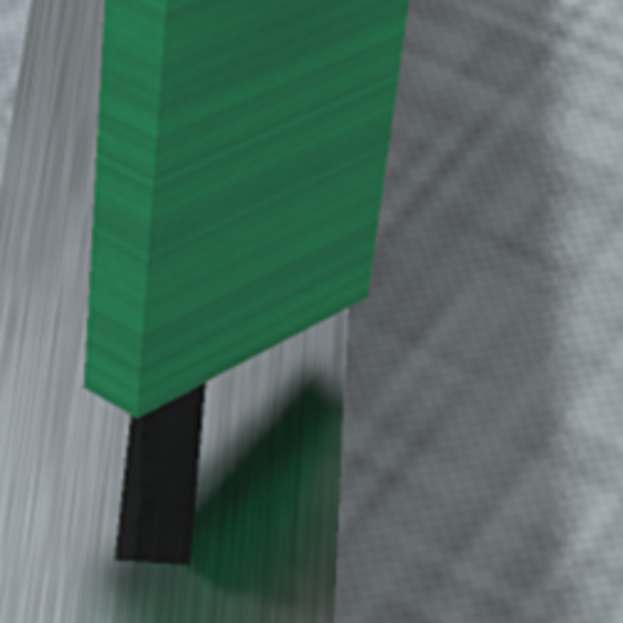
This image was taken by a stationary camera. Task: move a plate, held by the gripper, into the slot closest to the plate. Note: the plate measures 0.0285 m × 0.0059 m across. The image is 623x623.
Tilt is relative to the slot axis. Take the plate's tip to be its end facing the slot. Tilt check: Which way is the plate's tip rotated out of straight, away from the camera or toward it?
The tip is rotated 17° toward the camera.
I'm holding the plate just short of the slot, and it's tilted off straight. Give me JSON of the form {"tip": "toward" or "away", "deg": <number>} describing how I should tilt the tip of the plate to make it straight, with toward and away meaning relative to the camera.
{"tip": "away", "deg": 17}
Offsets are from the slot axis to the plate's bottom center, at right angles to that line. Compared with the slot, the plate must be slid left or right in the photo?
Left
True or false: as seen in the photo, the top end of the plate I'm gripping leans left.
False
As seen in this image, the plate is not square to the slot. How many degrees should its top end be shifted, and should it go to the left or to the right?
2 degrees, to the left
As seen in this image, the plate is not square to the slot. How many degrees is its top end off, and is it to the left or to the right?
2 degrees, to the right
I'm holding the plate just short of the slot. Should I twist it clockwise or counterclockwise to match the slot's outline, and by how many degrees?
Counterclockwise, 40 degrees.
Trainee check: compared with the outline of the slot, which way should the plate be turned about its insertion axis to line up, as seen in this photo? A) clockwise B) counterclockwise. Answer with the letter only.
B
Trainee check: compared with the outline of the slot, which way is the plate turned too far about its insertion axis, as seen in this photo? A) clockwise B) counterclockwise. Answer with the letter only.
A
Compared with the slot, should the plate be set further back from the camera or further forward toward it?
Further forward
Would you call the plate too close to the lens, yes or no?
No
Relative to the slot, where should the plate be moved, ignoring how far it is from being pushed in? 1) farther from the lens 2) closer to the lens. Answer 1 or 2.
2
